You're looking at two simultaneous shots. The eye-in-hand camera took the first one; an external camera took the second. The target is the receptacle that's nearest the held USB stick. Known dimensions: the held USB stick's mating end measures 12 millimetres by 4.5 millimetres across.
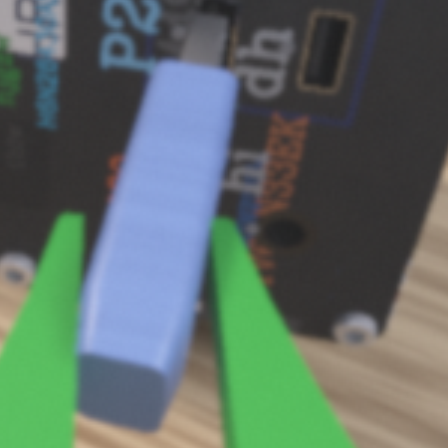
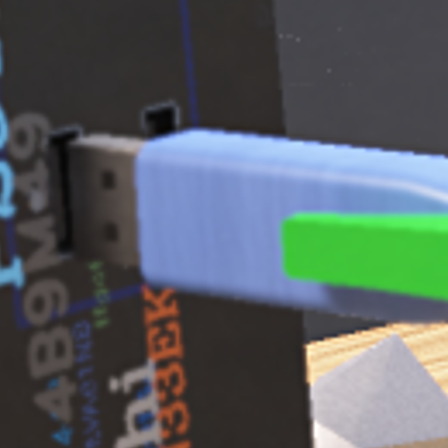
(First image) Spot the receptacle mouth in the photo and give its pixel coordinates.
(215, 37)
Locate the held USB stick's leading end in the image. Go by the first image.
(206, 49)
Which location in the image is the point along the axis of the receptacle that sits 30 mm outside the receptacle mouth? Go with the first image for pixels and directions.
(190, 184)
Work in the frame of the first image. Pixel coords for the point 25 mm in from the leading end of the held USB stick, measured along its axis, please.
(173, 180)
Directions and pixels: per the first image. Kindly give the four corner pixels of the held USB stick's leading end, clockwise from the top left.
(194, 11), (227, 17), (218, 85), (186, 80)
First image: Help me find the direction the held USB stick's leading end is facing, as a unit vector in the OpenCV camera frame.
[0.23, -0.61, 0.76]
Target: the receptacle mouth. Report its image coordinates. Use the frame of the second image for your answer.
(68, 192)
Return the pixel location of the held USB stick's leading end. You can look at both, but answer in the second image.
(84, 196)
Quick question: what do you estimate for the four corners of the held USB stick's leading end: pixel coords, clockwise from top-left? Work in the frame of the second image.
(65, 142), (96, 134), (103, 251), (72, 259)
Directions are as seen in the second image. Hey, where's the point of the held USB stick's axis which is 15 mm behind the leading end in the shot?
(194, 211)
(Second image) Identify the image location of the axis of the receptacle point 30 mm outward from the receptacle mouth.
(299, 199)
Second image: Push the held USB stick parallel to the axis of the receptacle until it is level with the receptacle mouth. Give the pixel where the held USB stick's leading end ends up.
(62, 196)
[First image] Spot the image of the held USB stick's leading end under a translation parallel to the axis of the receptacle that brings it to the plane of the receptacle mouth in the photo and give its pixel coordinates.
(208, 37)
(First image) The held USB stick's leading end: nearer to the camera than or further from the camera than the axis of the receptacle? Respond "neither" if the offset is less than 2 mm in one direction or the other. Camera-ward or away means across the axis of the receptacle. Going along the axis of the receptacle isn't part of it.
neither
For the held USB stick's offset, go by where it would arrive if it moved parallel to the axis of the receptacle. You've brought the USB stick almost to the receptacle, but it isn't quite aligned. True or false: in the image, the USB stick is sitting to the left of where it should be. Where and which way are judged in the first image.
True
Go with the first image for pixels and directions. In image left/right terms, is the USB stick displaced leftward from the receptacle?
Yes
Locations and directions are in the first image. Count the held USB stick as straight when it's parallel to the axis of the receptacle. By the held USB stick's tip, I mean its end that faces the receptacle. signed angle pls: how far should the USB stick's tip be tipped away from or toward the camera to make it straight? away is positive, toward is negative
+4°
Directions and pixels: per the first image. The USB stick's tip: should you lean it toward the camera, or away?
away
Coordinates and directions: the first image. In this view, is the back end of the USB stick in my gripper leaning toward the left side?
Yes
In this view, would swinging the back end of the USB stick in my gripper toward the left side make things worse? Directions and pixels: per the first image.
Yes
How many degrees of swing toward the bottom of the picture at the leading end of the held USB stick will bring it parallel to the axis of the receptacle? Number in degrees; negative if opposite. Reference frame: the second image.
+4
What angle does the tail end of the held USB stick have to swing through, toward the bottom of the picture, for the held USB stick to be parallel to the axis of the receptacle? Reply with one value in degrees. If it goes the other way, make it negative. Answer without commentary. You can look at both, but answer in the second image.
-4
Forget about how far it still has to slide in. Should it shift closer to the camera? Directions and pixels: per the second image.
No
